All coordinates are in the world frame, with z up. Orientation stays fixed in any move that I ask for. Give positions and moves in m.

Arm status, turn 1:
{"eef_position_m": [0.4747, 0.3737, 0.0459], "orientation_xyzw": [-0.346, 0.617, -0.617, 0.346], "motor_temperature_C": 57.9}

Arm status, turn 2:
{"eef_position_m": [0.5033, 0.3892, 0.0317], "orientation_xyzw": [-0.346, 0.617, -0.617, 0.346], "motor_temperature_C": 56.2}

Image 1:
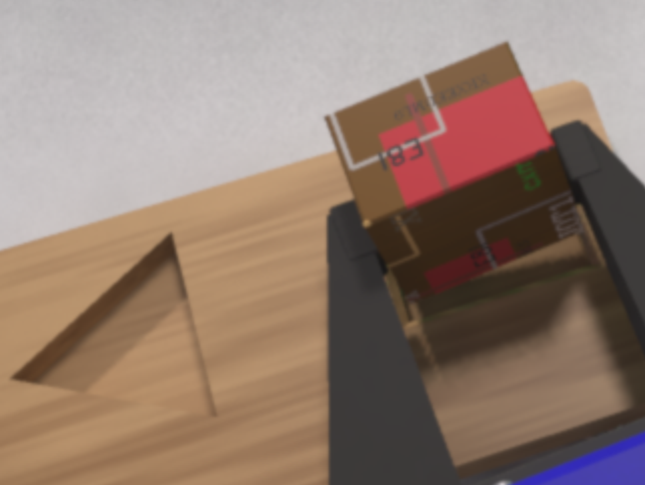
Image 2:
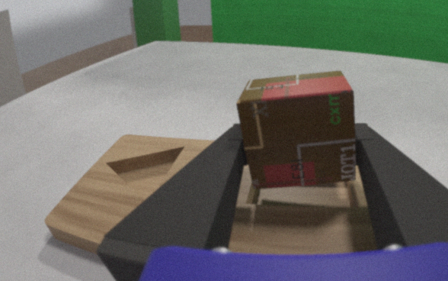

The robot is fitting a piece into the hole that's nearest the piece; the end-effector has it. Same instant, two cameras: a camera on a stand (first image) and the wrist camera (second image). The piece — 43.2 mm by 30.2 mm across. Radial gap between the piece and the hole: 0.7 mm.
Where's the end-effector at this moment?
[0.5033, 0.3892, 0.0317]
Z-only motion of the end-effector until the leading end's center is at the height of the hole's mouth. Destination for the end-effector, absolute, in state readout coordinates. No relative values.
[0.5033, 0.3892, 0.0243]
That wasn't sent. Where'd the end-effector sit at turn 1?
[0.4747, 0.3737, 0.0459]
